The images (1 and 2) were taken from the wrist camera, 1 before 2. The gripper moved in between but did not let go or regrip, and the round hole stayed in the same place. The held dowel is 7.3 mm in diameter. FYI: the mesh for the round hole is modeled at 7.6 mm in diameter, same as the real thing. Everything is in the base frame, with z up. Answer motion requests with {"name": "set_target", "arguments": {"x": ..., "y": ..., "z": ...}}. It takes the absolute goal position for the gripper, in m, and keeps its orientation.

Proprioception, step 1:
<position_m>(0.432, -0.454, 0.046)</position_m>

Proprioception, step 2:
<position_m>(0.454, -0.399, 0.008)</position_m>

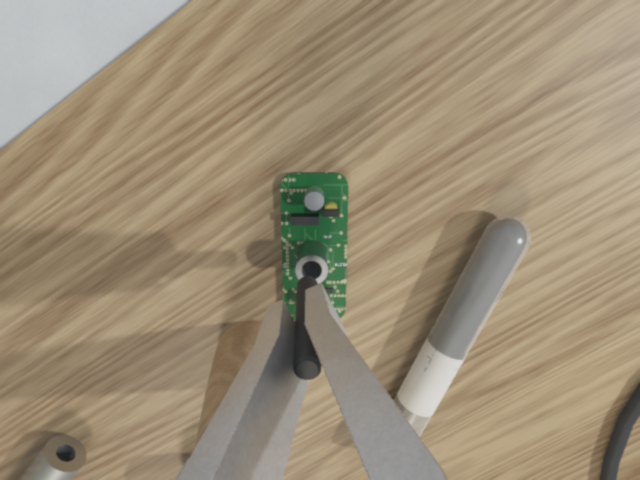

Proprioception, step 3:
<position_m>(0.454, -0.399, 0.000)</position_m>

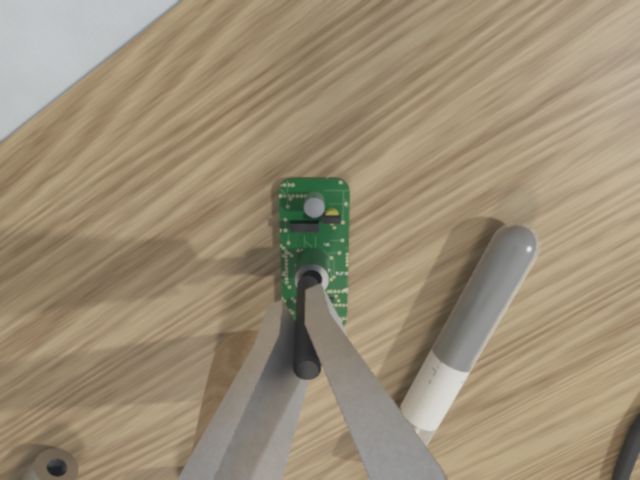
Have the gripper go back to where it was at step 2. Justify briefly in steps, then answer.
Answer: Now at (0.454, -0.399, 0.000)
Move by (0.000, 0.000, 0.008)
x: 0.454 + 0.000 = 0.454
y: -0.399 + 0.000 = -0.399
z: 0.000 + 0.008 = 0.008
Answer: {"name": "set_target", "arguments": {"x": 0.454, "y": -0.399, "z": 0.008}}
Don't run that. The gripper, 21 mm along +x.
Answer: {"name": "set_target", "arguments": {"x": 0.475, "y": -0.399, "z": 0.000}}
